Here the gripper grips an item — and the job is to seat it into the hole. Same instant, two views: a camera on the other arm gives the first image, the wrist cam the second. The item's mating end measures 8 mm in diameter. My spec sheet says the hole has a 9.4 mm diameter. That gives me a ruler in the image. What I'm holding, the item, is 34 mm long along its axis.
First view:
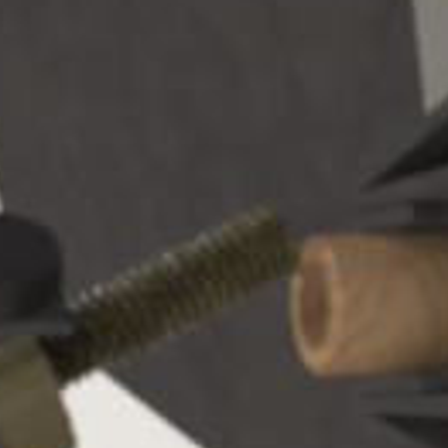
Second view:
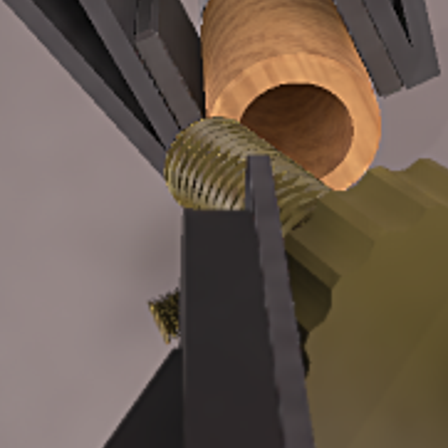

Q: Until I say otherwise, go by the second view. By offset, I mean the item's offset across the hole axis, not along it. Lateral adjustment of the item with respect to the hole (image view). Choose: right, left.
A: Right
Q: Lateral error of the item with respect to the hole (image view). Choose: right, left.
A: Left
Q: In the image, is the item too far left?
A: Yes
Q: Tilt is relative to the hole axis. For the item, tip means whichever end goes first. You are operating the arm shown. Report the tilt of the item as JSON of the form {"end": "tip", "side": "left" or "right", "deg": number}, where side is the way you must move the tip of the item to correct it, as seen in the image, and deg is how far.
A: {"end": "tip", "side": "right", "deg": 22}
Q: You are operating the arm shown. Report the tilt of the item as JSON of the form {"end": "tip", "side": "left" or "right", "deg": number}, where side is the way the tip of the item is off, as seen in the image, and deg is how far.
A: {"end": "tip", "side": "left", "deg": 22}
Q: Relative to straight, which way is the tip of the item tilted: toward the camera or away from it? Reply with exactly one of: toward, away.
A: away
